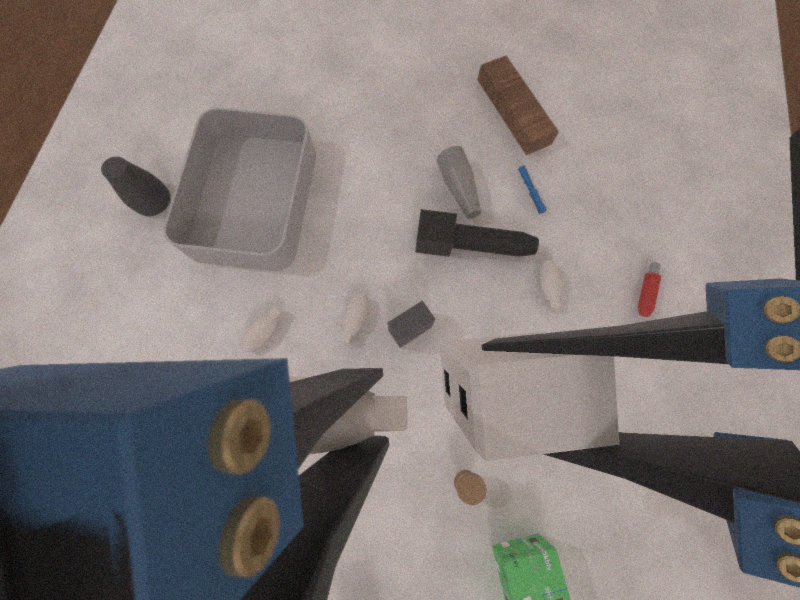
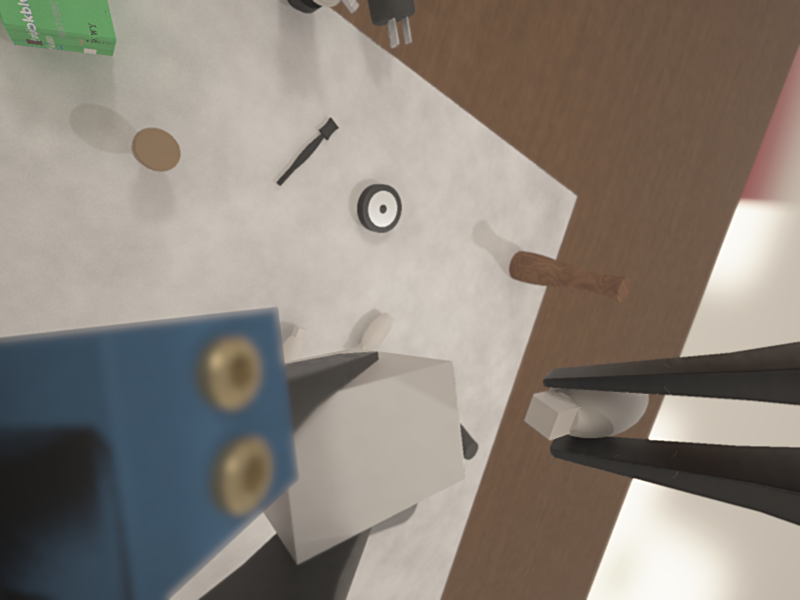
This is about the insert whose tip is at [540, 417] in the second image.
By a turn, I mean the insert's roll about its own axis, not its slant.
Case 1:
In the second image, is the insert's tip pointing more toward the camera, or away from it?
Toward
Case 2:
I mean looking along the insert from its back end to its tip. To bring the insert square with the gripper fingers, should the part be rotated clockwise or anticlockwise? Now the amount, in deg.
Clockwise, 24 degrees
